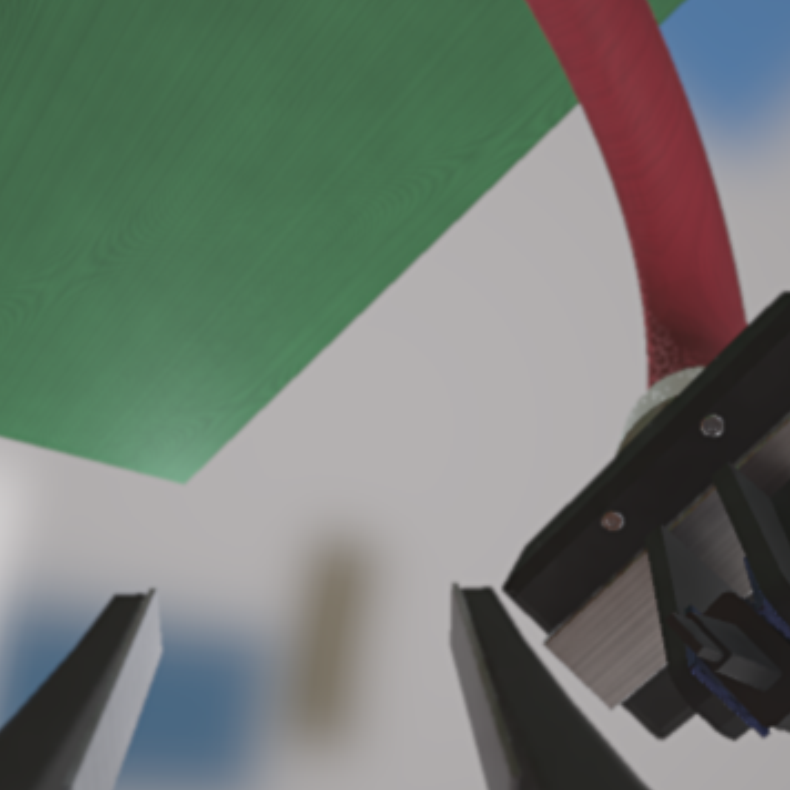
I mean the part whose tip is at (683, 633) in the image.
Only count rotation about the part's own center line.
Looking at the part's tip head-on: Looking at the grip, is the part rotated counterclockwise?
Yes
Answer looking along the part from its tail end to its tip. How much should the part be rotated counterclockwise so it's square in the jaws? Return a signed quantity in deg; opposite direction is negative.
6
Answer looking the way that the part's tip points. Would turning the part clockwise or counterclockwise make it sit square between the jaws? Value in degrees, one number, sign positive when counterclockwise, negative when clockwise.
6
